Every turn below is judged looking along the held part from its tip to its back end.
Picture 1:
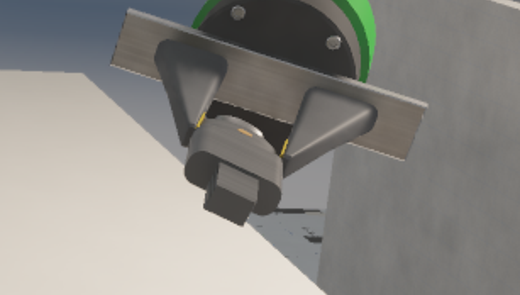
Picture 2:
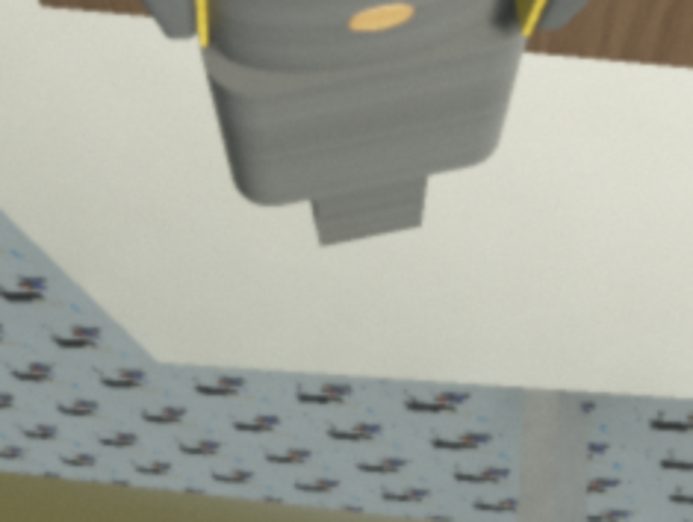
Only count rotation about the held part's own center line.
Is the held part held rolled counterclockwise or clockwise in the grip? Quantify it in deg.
Clockwise, 9°
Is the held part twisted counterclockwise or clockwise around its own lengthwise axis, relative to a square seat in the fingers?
Clockwise
